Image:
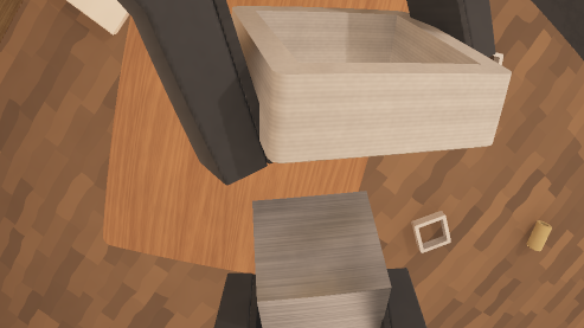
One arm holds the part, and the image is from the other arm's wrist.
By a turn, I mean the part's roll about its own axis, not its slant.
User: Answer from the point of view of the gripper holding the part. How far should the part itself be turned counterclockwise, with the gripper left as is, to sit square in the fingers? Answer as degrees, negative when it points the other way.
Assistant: 15.7
